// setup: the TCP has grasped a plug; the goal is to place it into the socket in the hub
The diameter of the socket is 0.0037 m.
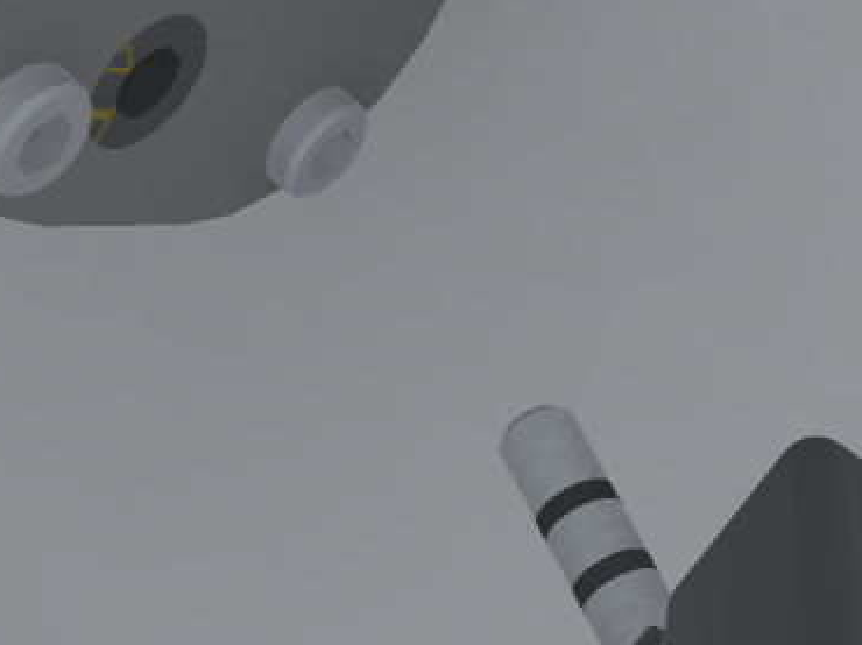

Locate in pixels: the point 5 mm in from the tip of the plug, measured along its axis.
(582, 520)
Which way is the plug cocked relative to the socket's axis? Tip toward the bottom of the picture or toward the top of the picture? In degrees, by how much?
17° up
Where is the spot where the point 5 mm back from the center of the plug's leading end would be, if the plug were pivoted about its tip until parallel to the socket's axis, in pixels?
(616, 502)
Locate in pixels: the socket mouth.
(147, 82)
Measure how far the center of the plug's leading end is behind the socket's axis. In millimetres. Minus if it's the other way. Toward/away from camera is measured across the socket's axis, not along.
1
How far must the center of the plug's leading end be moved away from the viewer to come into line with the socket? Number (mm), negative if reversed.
-1
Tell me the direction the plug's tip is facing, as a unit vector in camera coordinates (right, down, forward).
[-0.43, -0.85, 0.29]
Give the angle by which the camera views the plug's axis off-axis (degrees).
63
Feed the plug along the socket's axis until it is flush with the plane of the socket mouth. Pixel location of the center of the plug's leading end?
(160, 78)
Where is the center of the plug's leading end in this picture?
(531, 423)
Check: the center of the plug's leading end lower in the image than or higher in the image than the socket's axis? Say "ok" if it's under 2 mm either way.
ok
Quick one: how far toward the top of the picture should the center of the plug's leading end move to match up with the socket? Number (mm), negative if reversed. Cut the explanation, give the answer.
0
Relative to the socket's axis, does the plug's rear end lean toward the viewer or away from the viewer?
toward
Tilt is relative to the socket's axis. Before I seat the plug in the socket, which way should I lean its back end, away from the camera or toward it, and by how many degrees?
Away from the camera, by 12 degrees.
